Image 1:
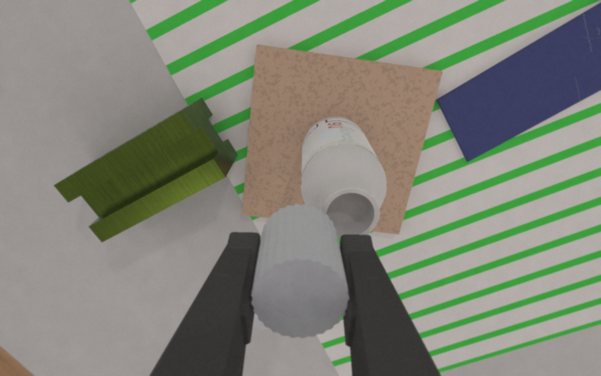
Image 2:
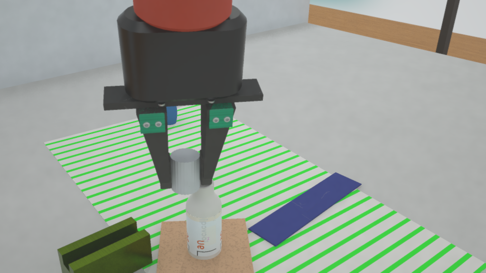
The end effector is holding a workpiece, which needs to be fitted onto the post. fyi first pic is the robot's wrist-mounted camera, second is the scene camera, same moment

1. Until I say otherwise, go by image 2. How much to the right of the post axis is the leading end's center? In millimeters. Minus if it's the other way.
-15.3
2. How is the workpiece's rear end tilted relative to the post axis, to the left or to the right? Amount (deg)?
1 deg right
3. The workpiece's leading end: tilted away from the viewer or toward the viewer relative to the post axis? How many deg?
0 deg
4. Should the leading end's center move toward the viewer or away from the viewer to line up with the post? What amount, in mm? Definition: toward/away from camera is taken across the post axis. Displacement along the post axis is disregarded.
9.3 mm away
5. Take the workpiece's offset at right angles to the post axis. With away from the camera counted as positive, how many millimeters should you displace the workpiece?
9.3 mm
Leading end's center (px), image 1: (299, 238)
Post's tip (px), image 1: (350, 214)
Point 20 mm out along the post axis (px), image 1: (358, 247)
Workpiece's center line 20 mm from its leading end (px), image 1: (299, 275)
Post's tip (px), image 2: (203, 182)
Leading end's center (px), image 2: (185, 186)
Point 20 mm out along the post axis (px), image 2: (202, 162)
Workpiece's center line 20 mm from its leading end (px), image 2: (185, 166)
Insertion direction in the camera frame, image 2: [-0.02, 0.89, 0.45]
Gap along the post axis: 2.1 mm
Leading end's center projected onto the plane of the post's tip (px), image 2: (185, 188)
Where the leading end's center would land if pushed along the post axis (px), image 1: (299, 234)
